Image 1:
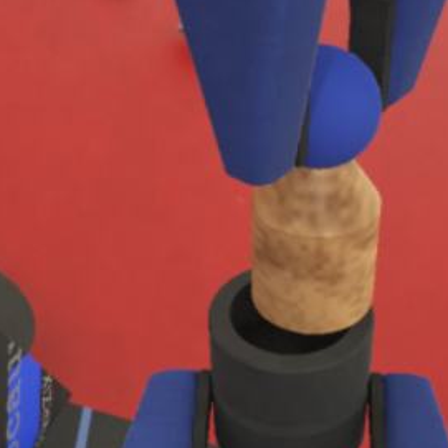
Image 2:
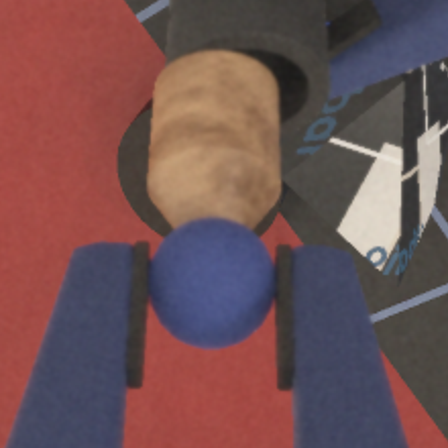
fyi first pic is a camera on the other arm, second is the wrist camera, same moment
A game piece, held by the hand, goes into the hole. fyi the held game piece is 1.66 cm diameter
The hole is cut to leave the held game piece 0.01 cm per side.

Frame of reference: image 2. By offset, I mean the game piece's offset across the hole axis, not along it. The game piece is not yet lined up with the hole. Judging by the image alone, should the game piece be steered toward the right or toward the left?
Toward the right

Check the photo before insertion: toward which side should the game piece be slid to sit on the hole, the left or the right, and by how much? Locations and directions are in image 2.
The right, 4 mm
